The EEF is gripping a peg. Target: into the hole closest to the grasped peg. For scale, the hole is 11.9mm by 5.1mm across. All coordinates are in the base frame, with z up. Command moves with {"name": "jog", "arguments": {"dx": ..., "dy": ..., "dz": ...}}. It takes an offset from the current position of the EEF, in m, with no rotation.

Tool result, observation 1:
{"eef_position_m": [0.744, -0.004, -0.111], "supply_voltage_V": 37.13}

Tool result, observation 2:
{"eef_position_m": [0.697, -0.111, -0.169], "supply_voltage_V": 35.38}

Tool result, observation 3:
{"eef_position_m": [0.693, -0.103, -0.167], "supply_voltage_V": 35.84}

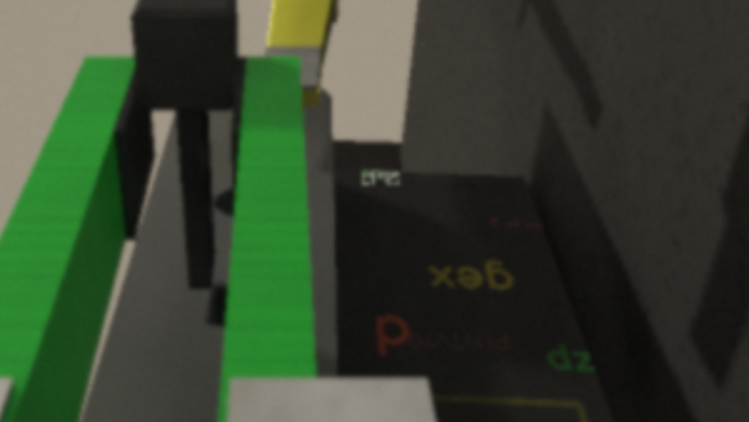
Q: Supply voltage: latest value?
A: 35.84 V
